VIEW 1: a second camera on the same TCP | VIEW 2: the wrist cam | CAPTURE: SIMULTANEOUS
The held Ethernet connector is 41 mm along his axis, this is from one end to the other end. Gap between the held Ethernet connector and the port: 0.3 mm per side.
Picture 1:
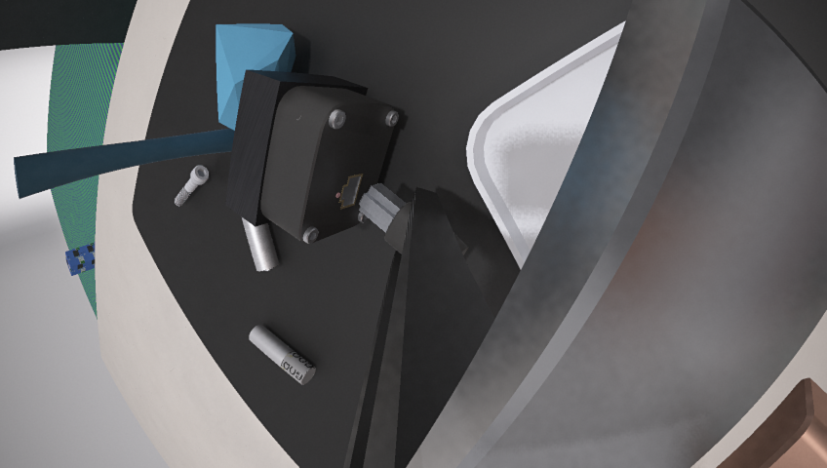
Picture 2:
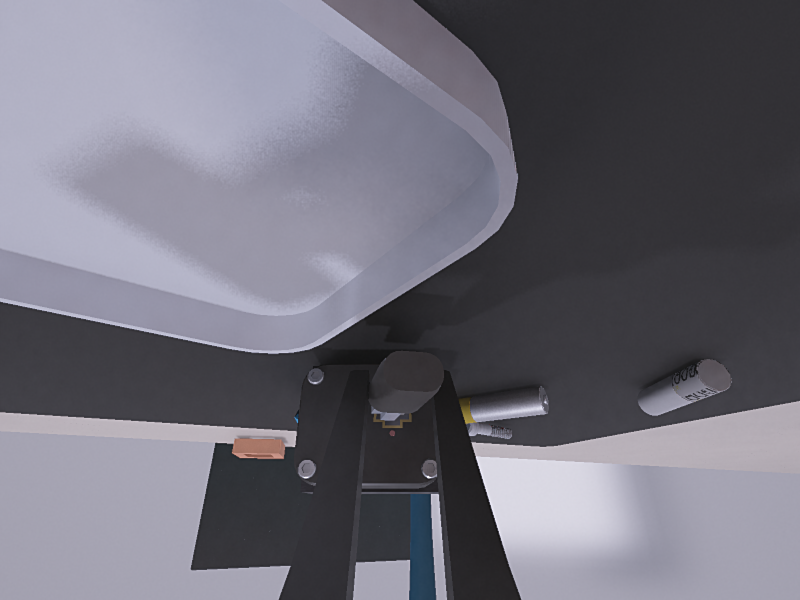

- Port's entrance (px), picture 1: (351, 191)
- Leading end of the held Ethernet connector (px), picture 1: (369, 196)
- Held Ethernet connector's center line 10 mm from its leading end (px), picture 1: (388, 211)
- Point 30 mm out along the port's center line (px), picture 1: (415, 225)
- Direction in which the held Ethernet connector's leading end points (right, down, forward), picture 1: [-0.75, -0.62, 0.24]
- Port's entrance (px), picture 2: (392, 409)
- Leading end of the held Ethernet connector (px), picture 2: (387, 404)
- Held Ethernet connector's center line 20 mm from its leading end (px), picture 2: (398, 390)
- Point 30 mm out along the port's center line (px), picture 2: (391, 389)
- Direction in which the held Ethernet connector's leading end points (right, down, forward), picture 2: [-0.20, 0.45, 0.87]
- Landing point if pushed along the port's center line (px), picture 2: (388, 410)
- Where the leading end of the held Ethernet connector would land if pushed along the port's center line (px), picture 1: (352, 187)
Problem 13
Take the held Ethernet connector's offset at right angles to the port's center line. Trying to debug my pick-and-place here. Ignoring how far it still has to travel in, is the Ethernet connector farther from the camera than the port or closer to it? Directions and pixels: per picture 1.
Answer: Closer
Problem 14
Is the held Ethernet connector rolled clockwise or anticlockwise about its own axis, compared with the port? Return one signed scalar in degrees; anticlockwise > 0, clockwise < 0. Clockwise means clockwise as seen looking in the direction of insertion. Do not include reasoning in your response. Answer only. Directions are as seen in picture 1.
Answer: 0.0
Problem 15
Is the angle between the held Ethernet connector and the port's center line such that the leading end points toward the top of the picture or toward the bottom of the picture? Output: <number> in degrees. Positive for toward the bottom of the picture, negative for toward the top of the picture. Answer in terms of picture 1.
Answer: -10.6
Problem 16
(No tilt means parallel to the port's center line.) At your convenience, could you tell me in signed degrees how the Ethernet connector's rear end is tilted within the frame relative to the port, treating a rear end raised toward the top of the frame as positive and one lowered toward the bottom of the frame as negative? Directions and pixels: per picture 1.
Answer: -10.6°
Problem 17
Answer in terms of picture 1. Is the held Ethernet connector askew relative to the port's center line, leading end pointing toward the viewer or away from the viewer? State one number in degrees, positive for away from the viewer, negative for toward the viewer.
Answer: -5.1
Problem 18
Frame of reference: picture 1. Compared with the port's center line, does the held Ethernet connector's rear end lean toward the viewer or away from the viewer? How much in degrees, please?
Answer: 5.1° away
